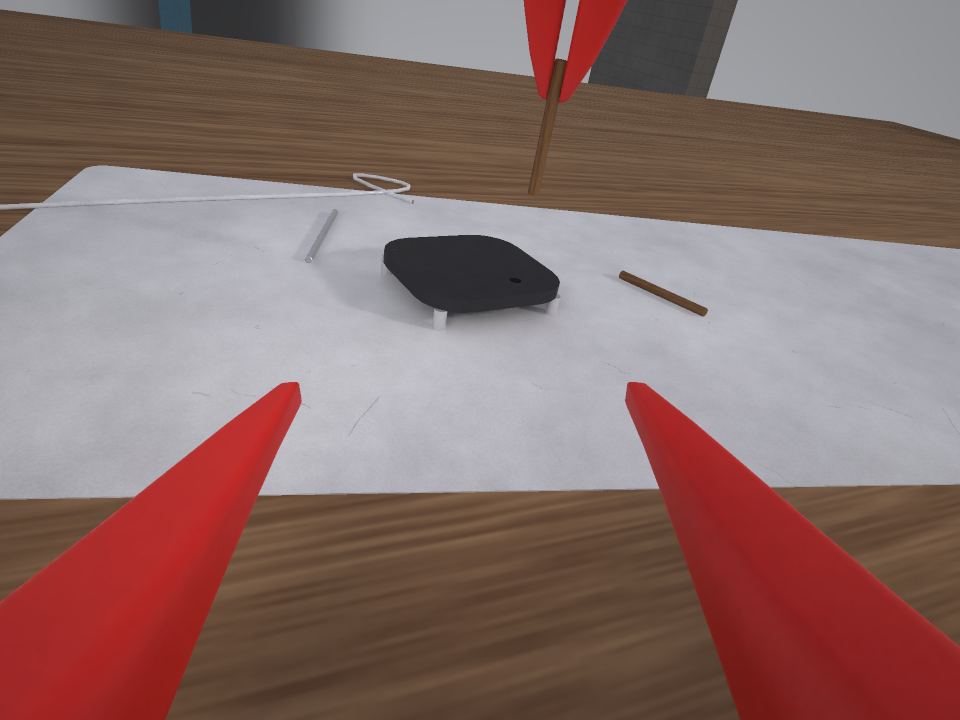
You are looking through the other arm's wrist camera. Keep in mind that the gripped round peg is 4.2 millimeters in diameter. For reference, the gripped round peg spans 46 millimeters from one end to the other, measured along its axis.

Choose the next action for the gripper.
It's lined up and straight, so guide it straight in.
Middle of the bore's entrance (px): (515, 280)
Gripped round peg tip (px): (533, 194)
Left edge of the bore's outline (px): (509, 279)
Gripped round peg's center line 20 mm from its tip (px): (544, 138)
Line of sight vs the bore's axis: 67.2°
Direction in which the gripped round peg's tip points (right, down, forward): [-0.16, 0.84, 0.51]
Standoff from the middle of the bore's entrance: 35 mm
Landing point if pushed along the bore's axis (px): (515, 280)
